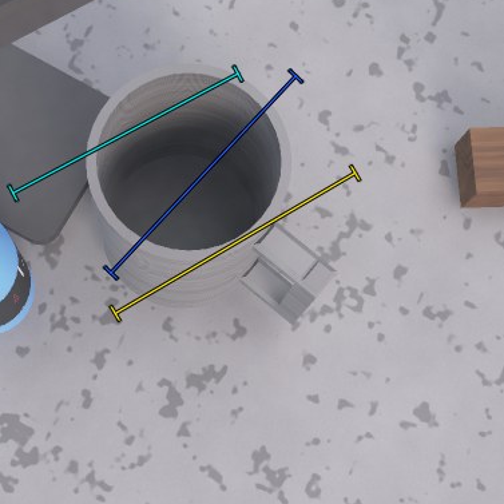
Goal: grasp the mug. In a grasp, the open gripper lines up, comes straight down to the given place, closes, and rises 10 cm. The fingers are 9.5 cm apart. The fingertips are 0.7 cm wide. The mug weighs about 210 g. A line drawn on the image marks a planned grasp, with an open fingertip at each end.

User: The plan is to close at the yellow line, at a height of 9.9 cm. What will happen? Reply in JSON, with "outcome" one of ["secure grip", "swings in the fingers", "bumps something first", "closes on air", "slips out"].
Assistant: {"outcome": "slips out"}
